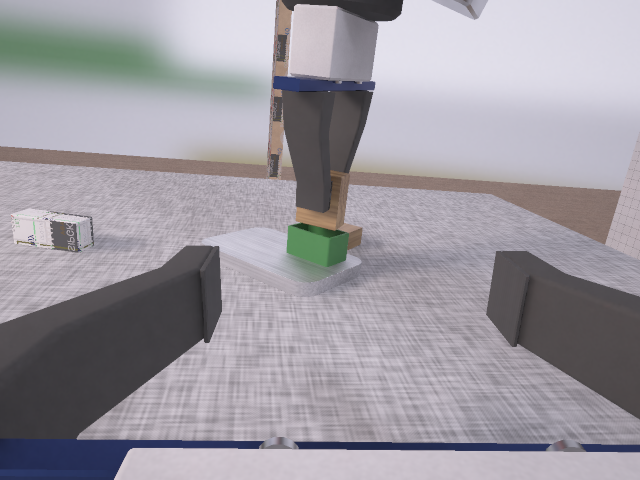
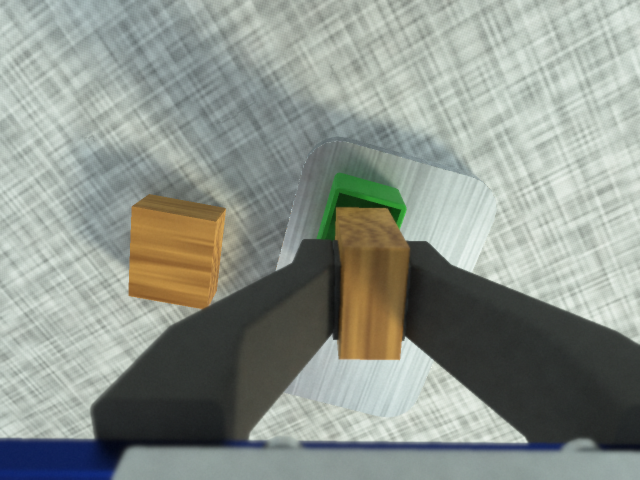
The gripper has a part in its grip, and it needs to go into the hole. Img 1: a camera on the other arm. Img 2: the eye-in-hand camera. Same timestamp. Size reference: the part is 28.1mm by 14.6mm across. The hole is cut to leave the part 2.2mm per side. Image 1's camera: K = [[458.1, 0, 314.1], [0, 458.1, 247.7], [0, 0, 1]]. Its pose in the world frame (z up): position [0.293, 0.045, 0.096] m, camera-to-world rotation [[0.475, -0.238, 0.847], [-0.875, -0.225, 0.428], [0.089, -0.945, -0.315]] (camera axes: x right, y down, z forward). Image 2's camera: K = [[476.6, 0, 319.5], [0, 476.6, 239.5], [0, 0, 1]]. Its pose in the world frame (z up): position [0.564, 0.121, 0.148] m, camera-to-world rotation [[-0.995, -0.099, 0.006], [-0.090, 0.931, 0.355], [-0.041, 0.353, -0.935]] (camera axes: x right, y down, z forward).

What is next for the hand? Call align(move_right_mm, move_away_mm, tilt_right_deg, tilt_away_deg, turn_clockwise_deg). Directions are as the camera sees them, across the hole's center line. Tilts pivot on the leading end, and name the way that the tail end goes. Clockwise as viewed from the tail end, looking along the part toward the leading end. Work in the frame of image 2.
align(-1.4, 0.7, -3, 2, 14)
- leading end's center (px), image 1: [319, 223]
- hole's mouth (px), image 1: [318, 229]
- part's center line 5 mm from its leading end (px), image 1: [320, 216]
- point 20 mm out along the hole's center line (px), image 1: [321, 199]
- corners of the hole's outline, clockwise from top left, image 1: [290, 225], [308, 221], [346, 232], [329, 237]
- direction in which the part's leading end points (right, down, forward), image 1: [-0.10, 0.92, 0.37]
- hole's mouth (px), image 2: [354, 250]
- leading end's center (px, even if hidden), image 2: [359, 253]
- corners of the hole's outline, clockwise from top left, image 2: [339, 192], [401, 209], [368, 304], [310, 288]
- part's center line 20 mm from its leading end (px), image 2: [366, 281]
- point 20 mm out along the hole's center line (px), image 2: [356, 278]
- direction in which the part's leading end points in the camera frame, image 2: [-0.01, -0.32, 0.95]
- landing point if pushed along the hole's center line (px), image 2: [358, 248]
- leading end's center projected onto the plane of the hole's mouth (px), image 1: [318, 229]
